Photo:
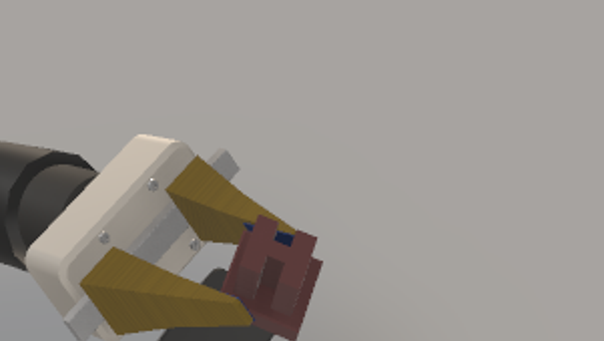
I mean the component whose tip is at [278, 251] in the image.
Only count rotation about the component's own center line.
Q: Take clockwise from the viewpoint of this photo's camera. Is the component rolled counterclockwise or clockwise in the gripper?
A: Counterclockwise
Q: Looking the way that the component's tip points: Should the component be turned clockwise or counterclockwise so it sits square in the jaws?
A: Counterclockwise
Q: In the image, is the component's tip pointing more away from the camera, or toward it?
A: Toward
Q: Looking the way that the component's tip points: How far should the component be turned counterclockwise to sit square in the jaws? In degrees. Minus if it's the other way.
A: +18
